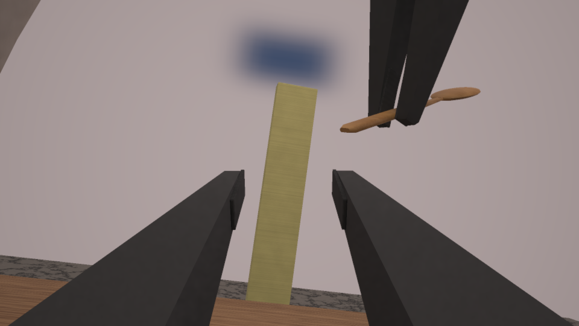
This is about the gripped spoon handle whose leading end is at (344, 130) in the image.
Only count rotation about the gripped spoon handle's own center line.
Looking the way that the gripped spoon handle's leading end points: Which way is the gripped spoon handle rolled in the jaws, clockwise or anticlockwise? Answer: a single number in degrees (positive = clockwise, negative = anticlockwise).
-8
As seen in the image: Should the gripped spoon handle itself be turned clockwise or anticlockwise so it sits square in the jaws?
Anticlockwise
